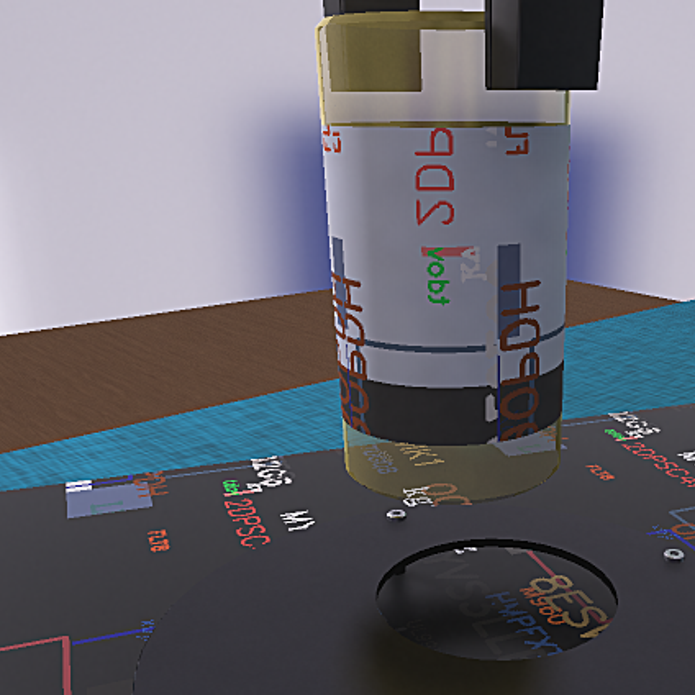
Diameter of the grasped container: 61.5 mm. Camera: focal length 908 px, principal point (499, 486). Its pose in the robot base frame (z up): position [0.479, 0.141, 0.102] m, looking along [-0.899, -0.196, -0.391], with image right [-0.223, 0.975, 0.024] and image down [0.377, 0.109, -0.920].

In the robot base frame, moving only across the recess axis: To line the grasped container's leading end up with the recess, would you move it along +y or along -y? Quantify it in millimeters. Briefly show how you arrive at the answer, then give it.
Move right ≈ 12.8 mm, along [-0.24, 0.97, 0.00]
Move farther from the camera ≈ -23.0 mm, along [-0.97, -0.24, 0.00]
y: 12.8 × 0.97 + -23.0 × -0.24 = 17.9 mm
So: 17.9 mm +y
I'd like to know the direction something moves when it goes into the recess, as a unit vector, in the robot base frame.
[0.00, 0.00, -1.00]
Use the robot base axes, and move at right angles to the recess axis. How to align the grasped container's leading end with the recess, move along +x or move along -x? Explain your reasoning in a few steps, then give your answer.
Move right ≈ 12.8 mm, along [-0.24, 0.97, 0.00]
Move farther from the camera ≈ -23.0 mm, along [-0.97, -0.24, 0.00]
x: 12.8 × -0.24 + -23.0 × -0.97 = 19.2 mm
So: +x
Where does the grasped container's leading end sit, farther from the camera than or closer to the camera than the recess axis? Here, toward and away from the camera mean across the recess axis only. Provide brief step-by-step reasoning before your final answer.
Leading end at (453, 464), recess at (497, 592)
Gap along the axis ≈ 28.9 mm
Pushed straight in, it lands at (453, 553)
Its miss has a component of 38.0 px farther from the camera
Scale that way ≈ 1.65 px/mm
Offset = 38.0 / 1.65 = 23.0 mm
So: farther
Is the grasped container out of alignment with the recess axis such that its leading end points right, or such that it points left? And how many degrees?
1° right
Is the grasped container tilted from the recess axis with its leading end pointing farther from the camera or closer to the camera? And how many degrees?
0°
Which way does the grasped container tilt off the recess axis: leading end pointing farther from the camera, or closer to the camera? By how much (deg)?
0°
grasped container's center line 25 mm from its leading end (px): (451, 380)
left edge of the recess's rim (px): (376, 590)
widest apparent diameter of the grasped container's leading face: 200 px
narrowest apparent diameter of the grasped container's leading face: 74 px
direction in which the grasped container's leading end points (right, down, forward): [0.00, 0.92, 0.39]
